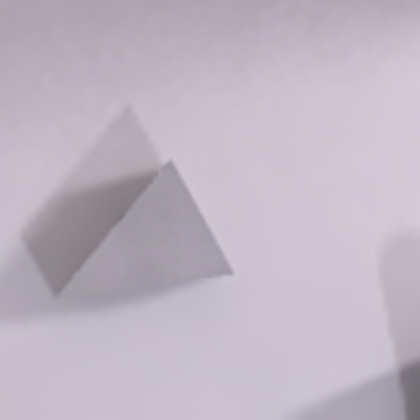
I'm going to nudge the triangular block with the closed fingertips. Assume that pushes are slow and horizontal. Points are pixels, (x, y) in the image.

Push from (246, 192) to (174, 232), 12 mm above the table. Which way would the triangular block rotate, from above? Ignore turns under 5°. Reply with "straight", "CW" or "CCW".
straight
